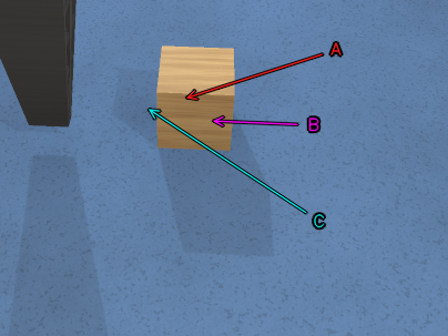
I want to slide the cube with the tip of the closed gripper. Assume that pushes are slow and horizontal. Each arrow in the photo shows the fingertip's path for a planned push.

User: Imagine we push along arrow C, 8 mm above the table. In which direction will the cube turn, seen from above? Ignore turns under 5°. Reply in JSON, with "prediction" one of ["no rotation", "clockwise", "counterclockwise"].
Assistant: {"prediction": "clockwise"}
